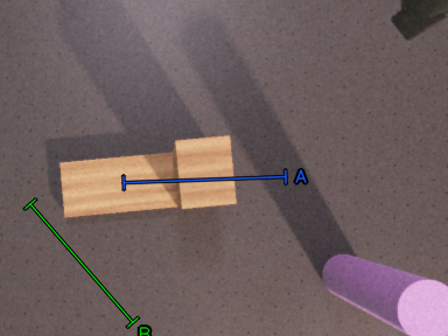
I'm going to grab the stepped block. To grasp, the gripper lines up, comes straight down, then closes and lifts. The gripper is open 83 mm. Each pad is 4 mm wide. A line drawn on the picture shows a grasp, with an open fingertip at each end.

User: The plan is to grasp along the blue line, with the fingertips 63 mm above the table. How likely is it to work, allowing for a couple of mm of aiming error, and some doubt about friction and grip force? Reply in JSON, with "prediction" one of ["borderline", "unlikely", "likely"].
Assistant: {"prediction": "likely"}
